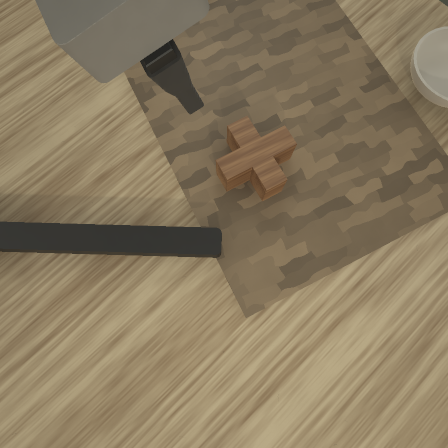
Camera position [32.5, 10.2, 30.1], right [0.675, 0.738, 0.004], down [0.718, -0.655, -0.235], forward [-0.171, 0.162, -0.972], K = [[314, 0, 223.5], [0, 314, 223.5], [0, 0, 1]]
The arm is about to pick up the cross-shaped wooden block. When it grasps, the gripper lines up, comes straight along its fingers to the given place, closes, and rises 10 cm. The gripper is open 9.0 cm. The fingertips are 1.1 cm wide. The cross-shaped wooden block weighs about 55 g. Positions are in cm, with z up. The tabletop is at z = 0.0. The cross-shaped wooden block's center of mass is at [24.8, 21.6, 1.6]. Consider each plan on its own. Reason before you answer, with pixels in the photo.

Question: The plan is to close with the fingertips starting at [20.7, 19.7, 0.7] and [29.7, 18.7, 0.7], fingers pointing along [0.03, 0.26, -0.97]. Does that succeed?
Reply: Open fingertips: [213, 147] and [267, 216]
Their height above the table: 0.7 cm
Way in: clear.
The fingers overlap it by 2.8 cm from their tips.
Width at the pads: 2.2 cm
Once gripped, the pads press on it head-on.
Weight: about 55 g
Center of mass: [254, 159]
The pads can hold that.
Answer: Yes

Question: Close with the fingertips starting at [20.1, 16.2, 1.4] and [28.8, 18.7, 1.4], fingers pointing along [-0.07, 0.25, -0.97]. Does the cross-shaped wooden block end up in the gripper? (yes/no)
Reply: Open fingertips: [182, 162] and [262, 207]
Their height above the table: 1.4 cm
Way in: clear.
The fingers overlap it by 1.7 cm from their tips.
They meet a corner or a slope.
That's too steep for friction to hold.
Answer: no

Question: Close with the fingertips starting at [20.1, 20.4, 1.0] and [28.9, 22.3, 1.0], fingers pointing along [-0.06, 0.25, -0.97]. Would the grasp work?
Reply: Open fingertips: [214, 137] and [288, 185]
Their height above the table: 1.0 cm
Way in: clear.
The fingers overlap it by 2.5 cm from their tips.
Width at the pads: 6.8 cm
Once gripped, the pads press on it about 15° from head-on.
Weight: about 55 g
Center of mass: [254, 159]
The pads can hold that.
Answer: Yes.

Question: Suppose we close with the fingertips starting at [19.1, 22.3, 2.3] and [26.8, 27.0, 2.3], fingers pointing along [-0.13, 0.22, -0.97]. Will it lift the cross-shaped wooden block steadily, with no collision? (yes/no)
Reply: Open fingertips: [221, 113] and [310, 136]
Their height above the table: 2.3 cm
Way in: clear.
The fingers overlap it by 1.1 cm from their tips.
They meet a corner or a slope.
That's too steep for friction to hold.
Answer: no

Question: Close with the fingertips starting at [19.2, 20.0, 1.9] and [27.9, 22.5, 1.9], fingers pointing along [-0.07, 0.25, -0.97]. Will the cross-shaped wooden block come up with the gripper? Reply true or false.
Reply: Open fingertips: [205, 130] and [284, 174]
Their height above the table: 1.9 cm
Way in: a finger hits the cross-shaped wooden block at [287, 179].
Answer: false
